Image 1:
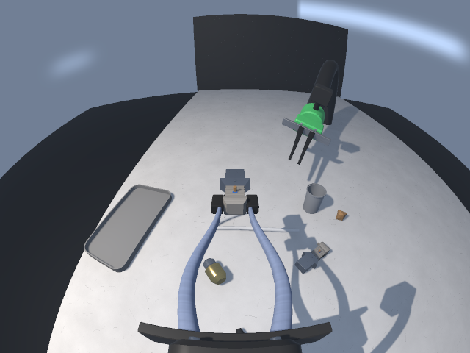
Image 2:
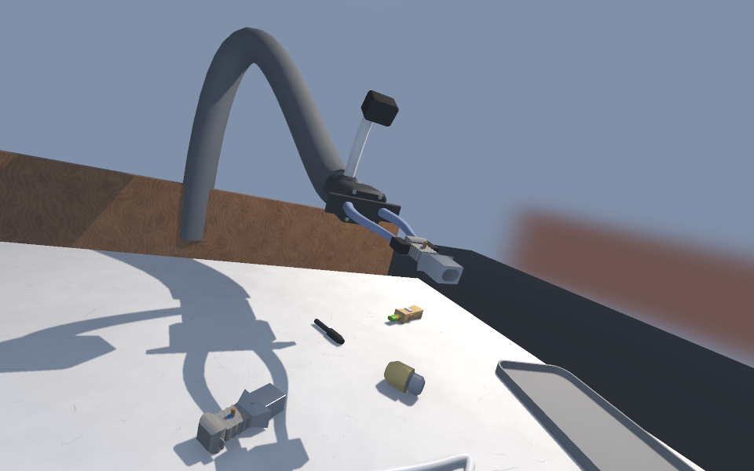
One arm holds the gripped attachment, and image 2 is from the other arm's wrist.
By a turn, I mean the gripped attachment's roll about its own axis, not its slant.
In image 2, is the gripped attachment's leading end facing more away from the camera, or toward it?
toward
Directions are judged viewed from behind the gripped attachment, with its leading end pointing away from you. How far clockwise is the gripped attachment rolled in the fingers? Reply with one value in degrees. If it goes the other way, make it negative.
0
